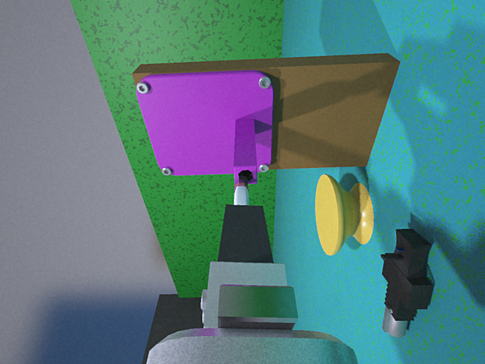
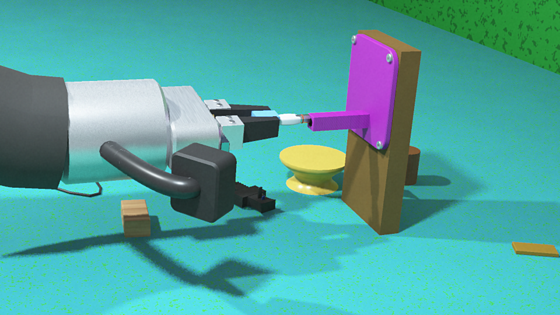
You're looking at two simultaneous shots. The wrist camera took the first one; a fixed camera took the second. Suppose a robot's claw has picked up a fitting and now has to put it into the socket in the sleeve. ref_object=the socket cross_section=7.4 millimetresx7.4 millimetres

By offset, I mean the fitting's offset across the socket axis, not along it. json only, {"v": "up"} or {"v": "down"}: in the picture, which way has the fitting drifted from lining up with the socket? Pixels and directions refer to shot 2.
{"v": "up"}
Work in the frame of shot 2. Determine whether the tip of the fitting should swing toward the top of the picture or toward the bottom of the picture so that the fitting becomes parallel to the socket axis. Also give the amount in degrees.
0°
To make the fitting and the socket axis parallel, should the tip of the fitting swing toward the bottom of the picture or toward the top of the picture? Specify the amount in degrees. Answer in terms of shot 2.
0°
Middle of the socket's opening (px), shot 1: (245, 175)
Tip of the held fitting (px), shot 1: (241, 180)
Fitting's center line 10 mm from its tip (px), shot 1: (241, 194)
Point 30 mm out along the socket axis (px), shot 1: (246, 222)
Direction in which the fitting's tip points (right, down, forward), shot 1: [0.00, -0.65, 0.76]
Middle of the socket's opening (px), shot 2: (310, 122)
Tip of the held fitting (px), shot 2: (309, 118)
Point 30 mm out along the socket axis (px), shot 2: (274, 124)
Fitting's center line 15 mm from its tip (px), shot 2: (291, 119)
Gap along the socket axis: 0.1 mm
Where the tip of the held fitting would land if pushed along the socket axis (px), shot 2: (309, 118)
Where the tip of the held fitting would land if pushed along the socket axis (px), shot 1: (241, 180)
